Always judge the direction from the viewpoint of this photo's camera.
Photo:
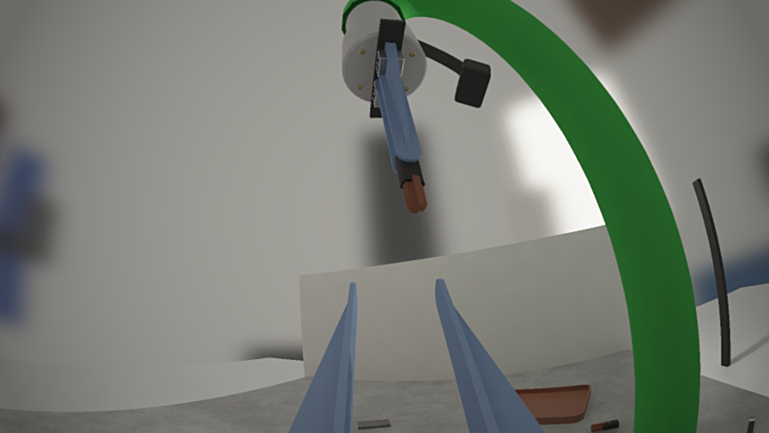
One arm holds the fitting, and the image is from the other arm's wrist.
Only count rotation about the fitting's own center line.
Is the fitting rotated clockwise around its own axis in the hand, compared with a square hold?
Yes
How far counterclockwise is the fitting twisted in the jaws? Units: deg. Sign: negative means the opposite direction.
-16
